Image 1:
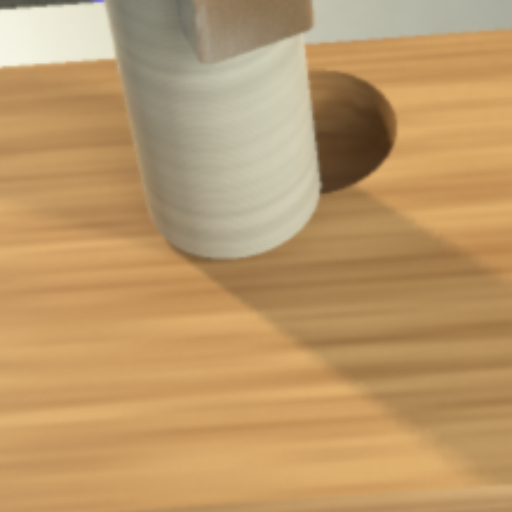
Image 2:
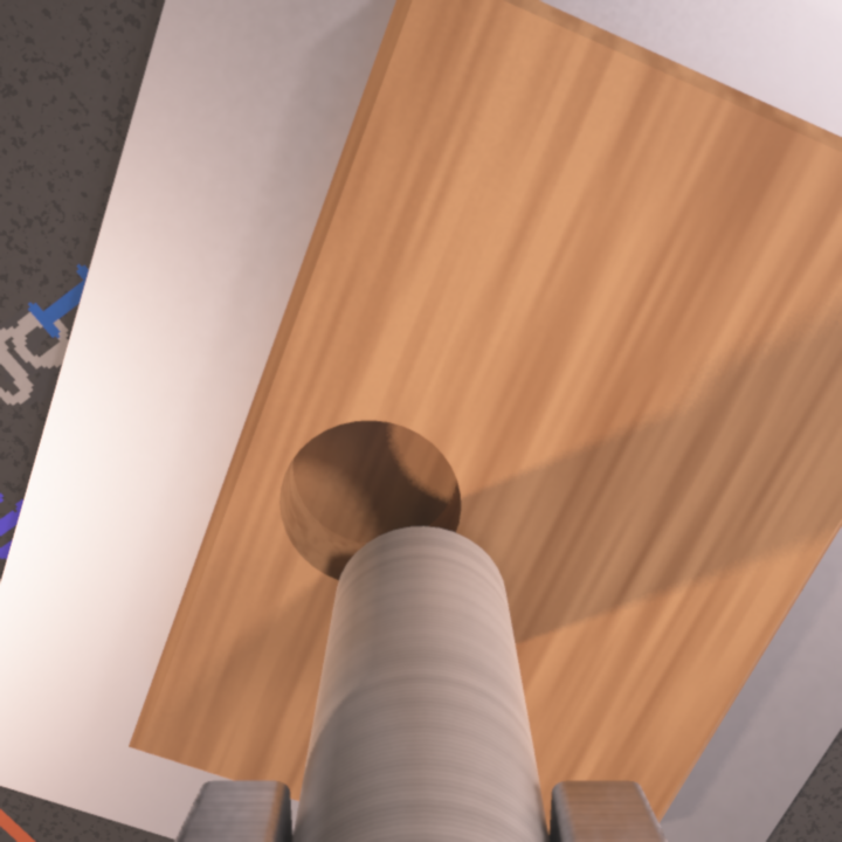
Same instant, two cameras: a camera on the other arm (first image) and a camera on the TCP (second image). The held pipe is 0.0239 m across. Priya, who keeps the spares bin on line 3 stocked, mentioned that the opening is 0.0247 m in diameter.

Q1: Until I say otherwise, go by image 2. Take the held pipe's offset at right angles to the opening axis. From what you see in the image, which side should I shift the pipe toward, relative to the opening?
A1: The left
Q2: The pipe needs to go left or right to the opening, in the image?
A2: Left
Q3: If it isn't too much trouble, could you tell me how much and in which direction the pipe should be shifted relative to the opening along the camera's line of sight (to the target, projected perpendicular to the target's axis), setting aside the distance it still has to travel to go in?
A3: 13.9 mm toward the camera
